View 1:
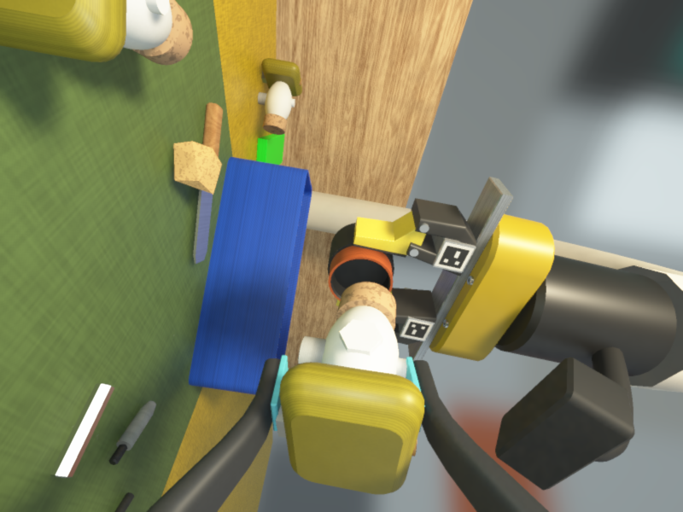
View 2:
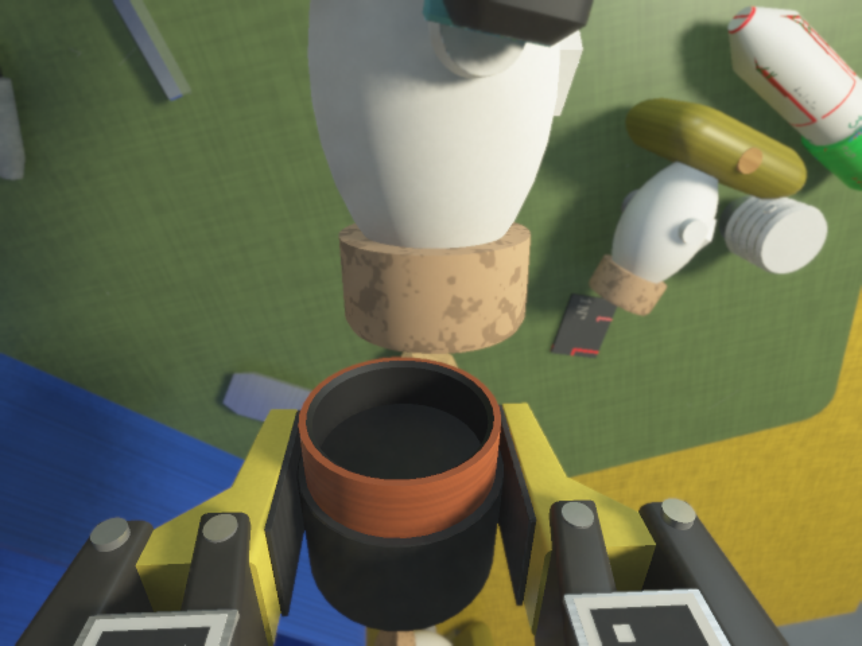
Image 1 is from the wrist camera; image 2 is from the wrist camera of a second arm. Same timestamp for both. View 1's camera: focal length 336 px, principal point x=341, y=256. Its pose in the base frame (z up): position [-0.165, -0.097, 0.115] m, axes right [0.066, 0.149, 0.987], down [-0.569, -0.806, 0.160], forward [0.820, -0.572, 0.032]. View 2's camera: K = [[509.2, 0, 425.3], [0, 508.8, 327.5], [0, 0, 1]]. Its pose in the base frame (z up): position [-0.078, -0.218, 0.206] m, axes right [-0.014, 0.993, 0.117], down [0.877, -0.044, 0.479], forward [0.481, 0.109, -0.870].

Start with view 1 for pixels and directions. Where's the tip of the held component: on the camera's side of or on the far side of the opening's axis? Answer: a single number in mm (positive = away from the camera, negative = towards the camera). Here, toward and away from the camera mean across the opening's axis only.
-4.5
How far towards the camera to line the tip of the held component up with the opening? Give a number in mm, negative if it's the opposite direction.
-4.5
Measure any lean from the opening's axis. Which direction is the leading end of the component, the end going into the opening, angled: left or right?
right
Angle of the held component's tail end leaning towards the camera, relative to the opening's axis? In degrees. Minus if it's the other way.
0
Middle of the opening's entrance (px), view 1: x=360, y=283
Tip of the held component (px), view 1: x=368, y=302
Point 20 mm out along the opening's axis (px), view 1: x=359, y=308
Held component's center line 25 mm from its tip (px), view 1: x=362, y=341
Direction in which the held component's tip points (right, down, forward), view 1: [0.17, -0.56, 0.81]
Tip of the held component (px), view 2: x=434, y=317
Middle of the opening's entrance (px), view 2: x=400, y=410
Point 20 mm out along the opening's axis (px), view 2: x=399, y=310
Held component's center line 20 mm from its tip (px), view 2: x=434, y=183
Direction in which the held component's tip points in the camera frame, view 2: [0.01, 0.92, 0.39]
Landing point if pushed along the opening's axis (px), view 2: x=431, y=420
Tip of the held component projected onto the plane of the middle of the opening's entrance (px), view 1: x=367, y=277
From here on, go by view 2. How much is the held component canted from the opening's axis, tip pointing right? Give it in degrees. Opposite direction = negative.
1
